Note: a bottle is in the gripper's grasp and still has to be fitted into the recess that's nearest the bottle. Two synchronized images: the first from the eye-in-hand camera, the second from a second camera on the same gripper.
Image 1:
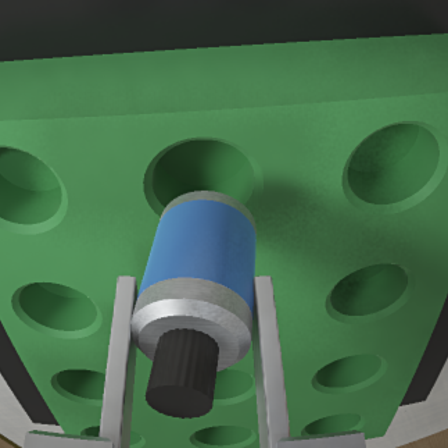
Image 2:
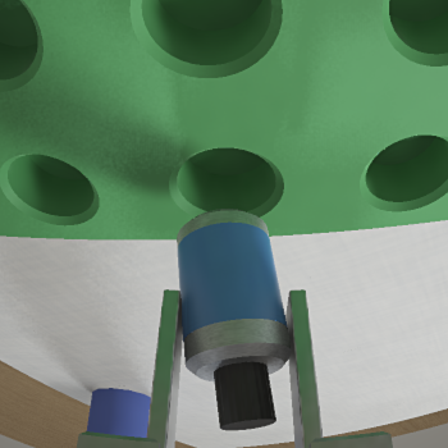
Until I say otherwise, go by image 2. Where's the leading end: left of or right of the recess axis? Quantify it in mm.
Left, 1 mm

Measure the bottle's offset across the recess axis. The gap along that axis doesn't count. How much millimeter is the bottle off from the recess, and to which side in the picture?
1 mm to the left

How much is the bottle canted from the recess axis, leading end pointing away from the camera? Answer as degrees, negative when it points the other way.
-3

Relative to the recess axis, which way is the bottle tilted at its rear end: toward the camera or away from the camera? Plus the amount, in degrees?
Away, 3 degrees
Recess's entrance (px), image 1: (203, 187)
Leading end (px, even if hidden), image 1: (208, 224)
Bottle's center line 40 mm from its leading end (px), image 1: (184, 366)
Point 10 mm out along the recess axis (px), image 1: (204, 213)
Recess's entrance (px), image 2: (226, 189)
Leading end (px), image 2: (221, 230)
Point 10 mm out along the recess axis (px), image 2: (225, 218)
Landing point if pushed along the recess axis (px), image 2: (222, 188)
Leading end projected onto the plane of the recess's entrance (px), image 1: (207, 187)
